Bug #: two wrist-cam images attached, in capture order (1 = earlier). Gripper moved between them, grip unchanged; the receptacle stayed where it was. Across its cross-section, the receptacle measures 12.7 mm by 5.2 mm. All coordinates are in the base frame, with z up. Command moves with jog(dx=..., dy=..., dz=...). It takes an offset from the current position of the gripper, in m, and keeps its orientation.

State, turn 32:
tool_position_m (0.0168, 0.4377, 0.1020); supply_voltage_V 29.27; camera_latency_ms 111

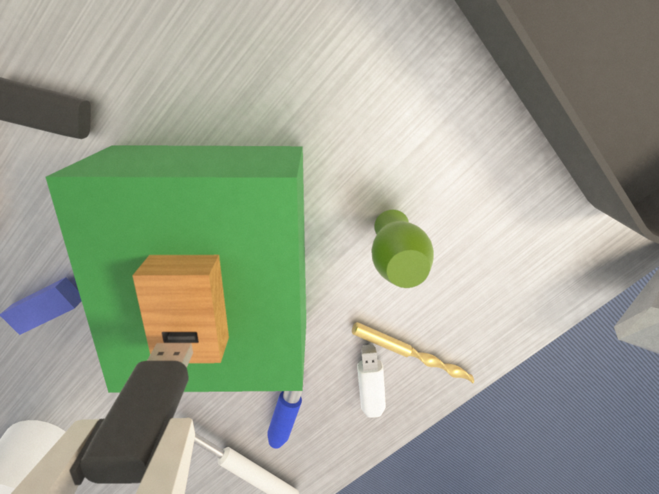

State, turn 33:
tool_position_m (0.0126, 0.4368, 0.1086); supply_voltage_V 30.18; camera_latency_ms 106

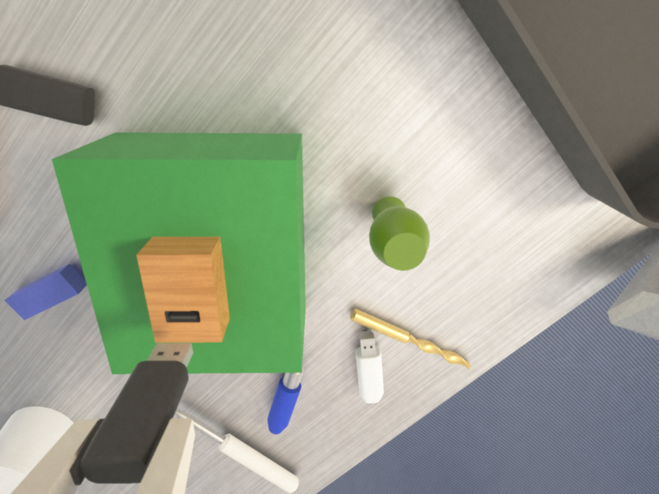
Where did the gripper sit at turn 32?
(0.0168, 0.4377, 0.1020)
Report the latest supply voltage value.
30.18 V
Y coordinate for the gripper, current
0.4368 m
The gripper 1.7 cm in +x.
jog(dx=0.0170, dy=0.0000, dz=0.0000)
